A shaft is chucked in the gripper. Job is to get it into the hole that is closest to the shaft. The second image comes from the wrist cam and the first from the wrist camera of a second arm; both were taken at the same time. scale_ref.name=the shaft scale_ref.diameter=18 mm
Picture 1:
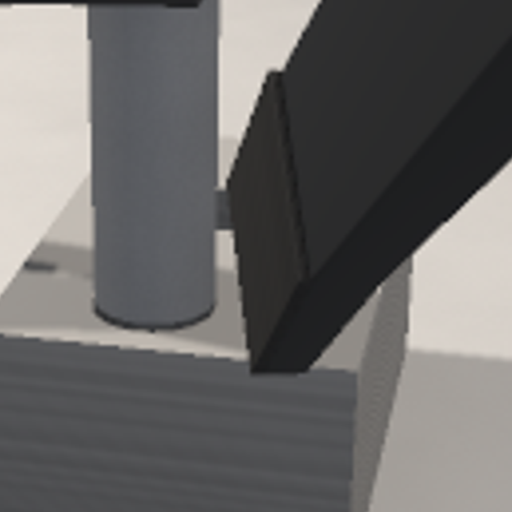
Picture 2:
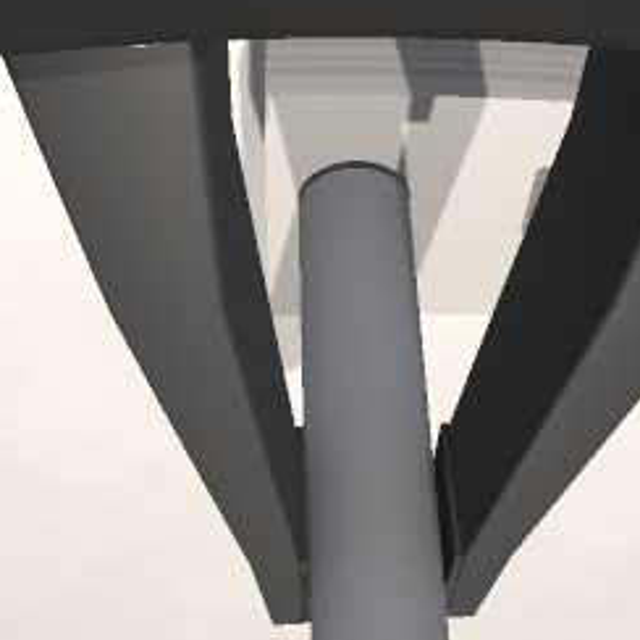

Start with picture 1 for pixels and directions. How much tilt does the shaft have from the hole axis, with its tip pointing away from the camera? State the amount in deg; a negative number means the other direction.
0.1

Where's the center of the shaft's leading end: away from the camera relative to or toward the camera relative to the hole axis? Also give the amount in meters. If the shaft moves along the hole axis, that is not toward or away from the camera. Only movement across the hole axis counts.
0.0000 m

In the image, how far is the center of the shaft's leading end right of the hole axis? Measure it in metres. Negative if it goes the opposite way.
0.0002

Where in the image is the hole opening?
(154, 304)

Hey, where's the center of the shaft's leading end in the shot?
(155, 303)

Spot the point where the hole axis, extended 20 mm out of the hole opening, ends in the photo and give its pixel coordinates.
(152, 179)

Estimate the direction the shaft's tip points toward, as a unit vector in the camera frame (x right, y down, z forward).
[0.02, 0.88, 0.47]

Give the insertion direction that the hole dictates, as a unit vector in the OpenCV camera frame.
[0.02, 0.88, 0.47]

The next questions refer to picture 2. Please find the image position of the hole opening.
(353, 199)

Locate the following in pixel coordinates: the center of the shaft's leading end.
(353, 201)

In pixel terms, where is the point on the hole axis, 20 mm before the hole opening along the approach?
(359, 295)

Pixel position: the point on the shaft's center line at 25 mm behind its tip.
(360, 323)

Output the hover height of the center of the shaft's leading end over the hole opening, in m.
0.0002

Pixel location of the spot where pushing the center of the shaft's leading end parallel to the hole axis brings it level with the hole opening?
(353, 200)

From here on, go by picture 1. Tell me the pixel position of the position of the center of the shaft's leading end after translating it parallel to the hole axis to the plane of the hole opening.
(155, 304)
